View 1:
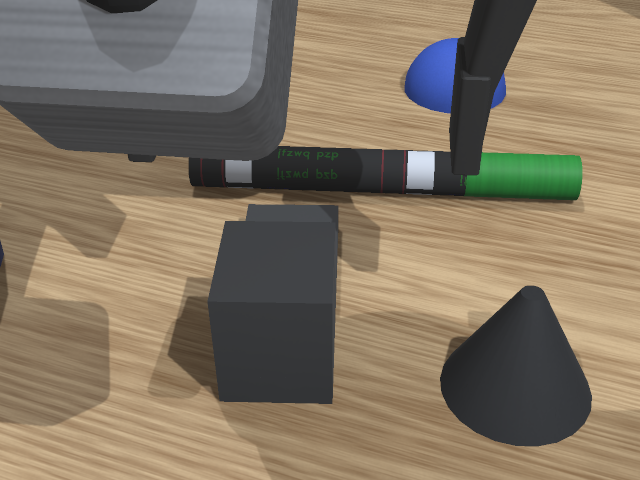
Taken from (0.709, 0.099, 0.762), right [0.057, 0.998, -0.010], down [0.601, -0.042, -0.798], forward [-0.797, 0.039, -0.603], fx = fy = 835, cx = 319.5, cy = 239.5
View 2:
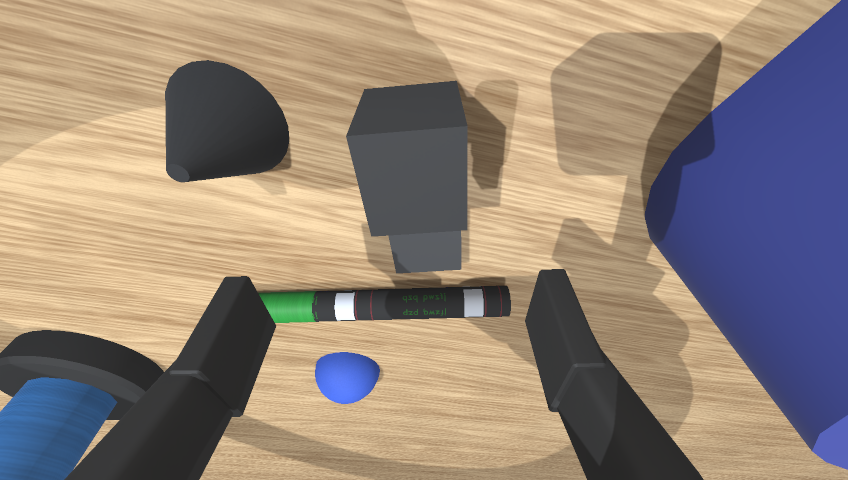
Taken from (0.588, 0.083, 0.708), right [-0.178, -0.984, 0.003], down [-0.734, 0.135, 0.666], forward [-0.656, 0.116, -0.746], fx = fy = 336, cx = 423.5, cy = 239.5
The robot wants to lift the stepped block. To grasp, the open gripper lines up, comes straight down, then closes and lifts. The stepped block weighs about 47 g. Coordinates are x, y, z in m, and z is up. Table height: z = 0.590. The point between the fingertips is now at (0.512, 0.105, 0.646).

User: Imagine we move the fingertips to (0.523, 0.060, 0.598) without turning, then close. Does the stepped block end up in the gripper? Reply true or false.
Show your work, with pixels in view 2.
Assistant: Open fingertips: (410, 165) and (626, 159)
Their height above the table: 0.008 m
Way in: a finger hits the stepped block at (401, 177).
Answer: false

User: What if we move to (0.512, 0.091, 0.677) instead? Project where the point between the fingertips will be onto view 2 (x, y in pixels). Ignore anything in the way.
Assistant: (449, 406)

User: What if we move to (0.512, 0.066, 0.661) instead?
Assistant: (545, 330)

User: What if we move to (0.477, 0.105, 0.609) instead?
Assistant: (419, 281)

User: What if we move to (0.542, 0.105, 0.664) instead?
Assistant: (355, 279)

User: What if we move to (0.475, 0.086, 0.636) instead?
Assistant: (469, 334)

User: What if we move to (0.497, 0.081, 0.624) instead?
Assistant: (473, 268)

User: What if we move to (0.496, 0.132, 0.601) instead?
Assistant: (350, 247)
